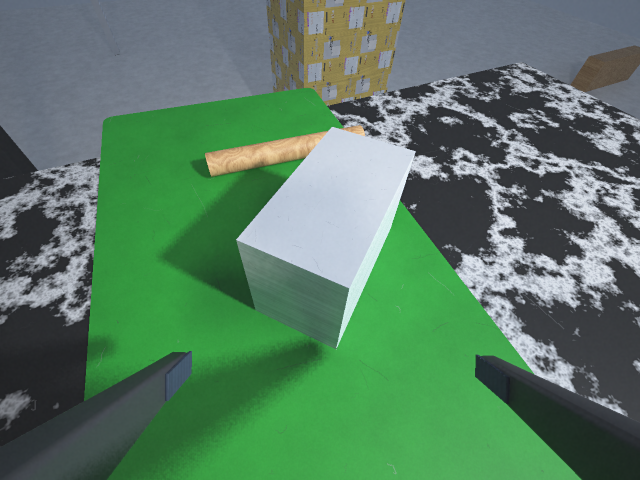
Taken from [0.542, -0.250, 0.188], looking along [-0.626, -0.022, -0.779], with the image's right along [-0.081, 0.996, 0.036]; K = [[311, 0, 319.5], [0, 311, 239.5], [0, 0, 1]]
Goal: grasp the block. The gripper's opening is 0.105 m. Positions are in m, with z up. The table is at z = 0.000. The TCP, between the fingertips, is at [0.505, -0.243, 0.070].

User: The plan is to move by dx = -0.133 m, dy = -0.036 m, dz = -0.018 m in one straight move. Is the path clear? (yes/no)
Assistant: no

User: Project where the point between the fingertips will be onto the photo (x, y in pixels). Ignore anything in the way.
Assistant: [291, 169]
